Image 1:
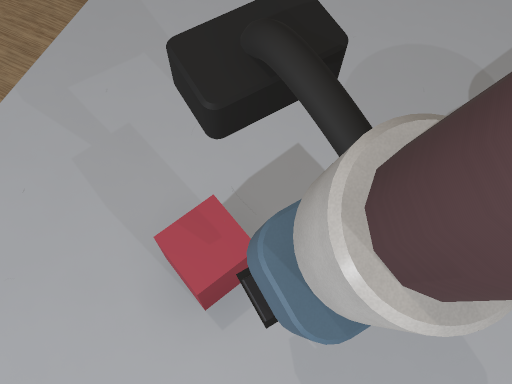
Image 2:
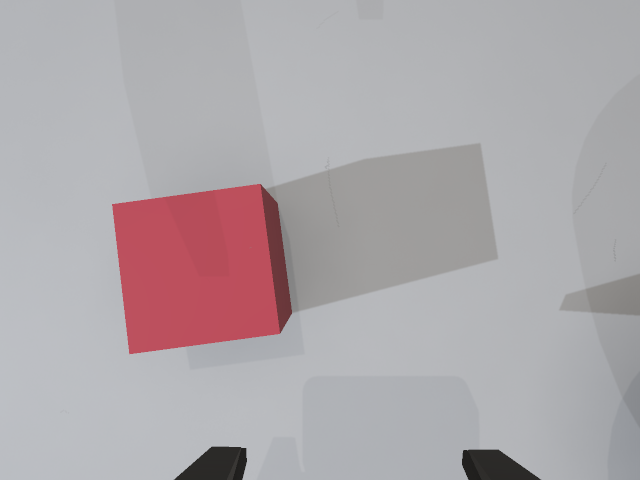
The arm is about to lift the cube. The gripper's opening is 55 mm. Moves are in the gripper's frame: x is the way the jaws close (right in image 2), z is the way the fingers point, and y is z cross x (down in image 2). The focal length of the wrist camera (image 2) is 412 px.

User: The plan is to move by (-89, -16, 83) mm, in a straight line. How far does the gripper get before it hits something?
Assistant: About 79 mm

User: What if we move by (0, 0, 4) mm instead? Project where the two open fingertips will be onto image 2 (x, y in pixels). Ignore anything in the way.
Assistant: (249, 442) and (456, 444)

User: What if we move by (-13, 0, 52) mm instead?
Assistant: (237, 354) and (382, 355)

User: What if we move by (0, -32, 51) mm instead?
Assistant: (270, 274) and (422, 275)
